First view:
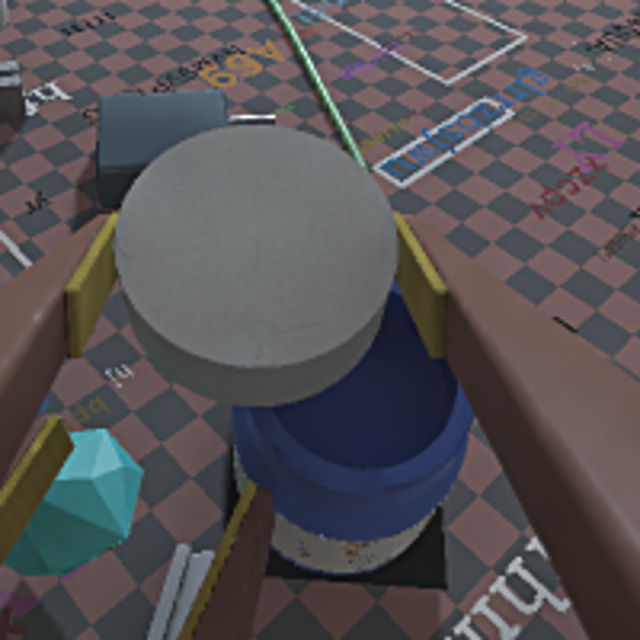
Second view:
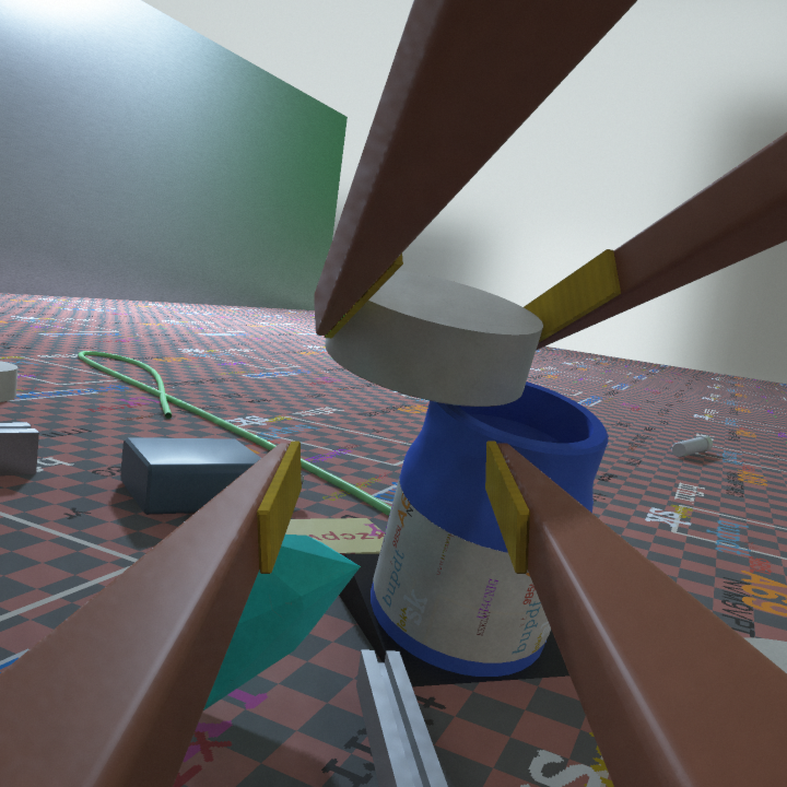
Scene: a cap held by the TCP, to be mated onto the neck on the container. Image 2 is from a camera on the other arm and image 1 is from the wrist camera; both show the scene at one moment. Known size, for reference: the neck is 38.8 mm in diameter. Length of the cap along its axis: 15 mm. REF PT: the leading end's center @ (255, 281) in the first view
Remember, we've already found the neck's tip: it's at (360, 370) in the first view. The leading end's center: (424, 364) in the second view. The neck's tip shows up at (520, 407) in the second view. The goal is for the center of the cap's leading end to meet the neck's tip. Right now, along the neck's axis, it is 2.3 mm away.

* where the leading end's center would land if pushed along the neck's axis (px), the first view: (255, 287)
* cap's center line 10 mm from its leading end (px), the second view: (435, 322)
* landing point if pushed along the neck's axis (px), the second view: (421, 374)
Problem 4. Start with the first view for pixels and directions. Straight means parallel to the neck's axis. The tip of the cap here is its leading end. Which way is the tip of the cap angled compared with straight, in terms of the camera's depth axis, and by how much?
Toward the camera, 2°
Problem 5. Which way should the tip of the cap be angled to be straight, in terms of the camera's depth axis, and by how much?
Away from the camera, 2°
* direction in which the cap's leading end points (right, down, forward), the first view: [-0.02, 0.61, 0.79]
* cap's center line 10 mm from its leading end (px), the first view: (256, 251)
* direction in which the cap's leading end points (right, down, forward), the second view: [-0.22, 0.91, 0.34]
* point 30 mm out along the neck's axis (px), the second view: (562, 273)
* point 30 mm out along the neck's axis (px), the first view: (382, 285)
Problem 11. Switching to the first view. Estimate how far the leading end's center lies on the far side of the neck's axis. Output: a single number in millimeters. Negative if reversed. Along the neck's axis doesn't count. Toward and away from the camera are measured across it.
13
